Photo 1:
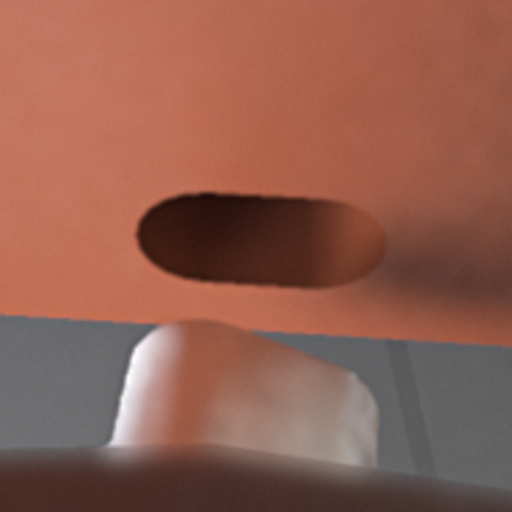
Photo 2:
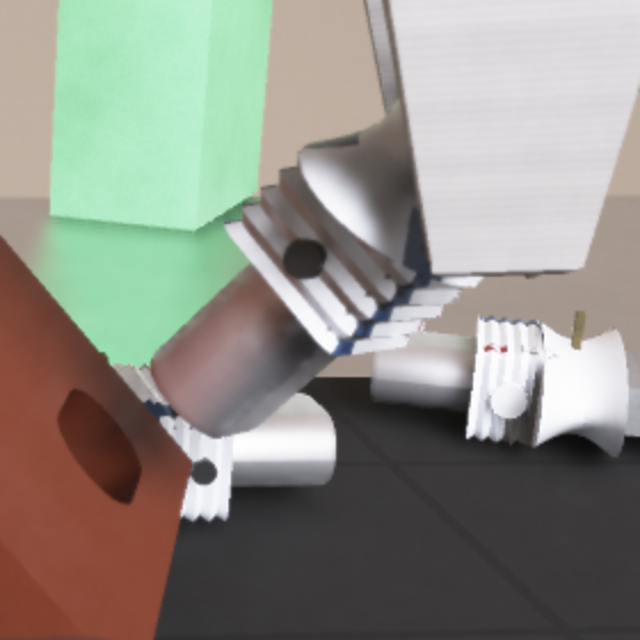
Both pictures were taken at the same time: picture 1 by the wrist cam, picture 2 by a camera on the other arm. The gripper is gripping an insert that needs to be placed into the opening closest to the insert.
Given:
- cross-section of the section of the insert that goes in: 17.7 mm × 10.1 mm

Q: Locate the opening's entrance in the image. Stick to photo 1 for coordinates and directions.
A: (260, 242)
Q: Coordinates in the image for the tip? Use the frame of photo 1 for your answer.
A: (256, 383)
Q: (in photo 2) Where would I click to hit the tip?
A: (202, 395)
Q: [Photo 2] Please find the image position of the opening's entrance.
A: (100, 444)
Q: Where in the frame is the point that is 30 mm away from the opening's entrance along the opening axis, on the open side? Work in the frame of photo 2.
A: (353, 248)
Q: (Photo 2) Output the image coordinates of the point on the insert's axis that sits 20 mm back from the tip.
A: (360, 251)
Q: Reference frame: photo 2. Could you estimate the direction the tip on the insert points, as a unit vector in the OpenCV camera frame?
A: [-0.67, 0.63, 0.39]
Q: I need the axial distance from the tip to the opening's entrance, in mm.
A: 10.6 mm
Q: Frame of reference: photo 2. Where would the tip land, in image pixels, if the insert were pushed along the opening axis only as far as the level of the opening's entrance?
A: (116, 461)
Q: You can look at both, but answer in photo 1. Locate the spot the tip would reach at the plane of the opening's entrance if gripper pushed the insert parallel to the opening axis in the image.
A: (261, 261)
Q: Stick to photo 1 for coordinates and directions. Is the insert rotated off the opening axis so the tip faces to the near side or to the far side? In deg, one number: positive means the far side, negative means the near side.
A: +6
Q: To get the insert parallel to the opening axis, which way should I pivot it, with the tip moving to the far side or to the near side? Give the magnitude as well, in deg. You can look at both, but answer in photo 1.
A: near side, 6 deg
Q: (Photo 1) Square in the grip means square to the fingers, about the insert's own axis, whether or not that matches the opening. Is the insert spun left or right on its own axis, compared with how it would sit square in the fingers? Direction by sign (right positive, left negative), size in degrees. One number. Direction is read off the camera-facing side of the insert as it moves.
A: +21
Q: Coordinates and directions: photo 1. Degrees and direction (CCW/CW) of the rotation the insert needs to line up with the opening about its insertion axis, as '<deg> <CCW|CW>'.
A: 20 CCW
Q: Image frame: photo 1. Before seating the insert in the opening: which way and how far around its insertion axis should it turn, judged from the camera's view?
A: counterclockwise 20°
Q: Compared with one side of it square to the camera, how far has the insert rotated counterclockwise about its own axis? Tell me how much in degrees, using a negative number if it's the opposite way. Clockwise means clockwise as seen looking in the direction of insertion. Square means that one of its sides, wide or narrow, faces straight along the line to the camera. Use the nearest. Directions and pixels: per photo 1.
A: -19
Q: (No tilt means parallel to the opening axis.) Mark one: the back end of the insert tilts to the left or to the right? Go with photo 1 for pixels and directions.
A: left
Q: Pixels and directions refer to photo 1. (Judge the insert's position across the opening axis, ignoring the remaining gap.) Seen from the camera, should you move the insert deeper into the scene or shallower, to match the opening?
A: Shallower
